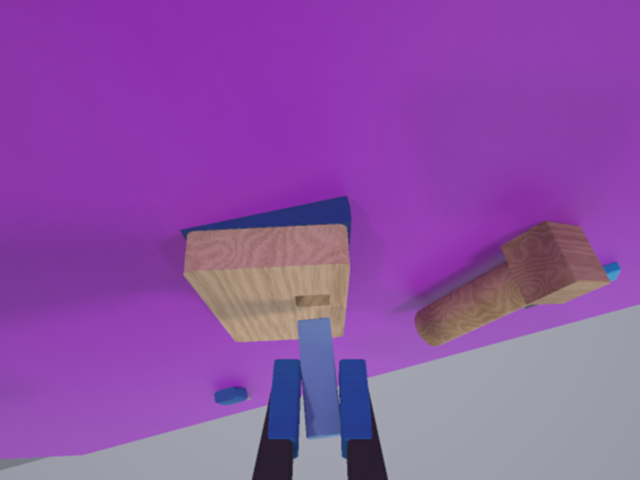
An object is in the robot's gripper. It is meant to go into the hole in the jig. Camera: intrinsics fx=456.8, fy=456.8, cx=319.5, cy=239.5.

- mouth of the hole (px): [312, 300]
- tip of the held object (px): [313, 323]
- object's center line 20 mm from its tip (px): [320, 394]
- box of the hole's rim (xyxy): [294, 294, 330, 307]
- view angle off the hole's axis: 71°
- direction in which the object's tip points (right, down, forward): [-0.10, -0.89, 0.44]
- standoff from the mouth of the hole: 6.5 mm
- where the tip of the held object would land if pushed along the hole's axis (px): [312, 301]
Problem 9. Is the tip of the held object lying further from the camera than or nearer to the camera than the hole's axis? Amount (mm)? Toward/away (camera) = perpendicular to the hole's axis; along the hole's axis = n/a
0.7 mm further
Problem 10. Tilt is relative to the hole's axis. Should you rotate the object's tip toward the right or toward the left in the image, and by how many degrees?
Toward the right, 3°
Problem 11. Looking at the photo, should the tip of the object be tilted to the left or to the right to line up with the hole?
To the right.
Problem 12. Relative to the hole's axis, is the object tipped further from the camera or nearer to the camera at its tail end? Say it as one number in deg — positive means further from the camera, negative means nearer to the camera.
0
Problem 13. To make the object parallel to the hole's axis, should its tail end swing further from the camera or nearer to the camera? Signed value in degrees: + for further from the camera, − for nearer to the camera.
0
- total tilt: 3°
